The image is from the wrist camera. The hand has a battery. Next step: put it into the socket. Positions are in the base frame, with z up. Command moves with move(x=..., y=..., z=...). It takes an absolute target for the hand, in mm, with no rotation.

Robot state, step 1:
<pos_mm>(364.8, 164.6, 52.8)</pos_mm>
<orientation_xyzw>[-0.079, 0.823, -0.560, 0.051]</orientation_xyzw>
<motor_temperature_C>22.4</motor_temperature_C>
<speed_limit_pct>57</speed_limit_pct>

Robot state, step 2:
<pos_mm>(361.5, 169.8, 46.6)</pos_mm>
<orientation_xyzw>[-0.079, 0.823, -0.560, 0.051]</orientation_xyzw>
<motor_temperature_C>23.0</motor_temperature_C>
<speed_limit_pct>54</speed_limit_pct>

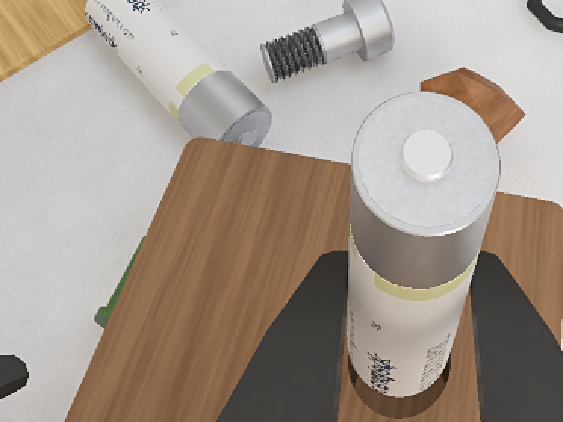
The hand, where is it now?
(361.5, 169.8, 46.6)
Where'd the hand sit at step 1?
(364.8, 164.6, 52.8)
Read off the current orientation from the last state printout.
[-0.079, 0.823, -0.560, 0.051]
